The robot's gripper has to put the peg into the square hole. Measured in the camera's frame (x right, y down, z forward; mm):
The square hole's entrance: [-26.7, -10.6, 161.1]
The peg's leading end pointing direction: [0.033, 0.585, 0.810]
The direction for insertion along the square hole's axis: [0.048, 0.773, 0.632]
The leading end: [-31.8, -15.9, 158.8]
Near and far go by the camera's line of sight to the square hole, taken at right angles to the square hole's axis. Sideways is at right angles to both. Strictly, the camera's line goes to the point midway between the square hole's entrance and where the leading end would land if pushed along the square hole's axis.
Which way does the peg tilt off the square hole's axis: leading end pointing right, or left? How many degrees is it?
3° right

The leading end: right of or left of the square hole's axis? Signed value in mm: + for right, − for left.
-4.2

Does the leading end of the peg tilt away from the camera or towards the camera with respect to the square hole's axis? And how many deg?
15° away

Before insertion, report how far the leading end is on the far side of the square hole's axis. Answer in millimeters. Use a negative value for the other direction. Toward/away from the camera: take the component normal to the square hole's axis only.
2.7
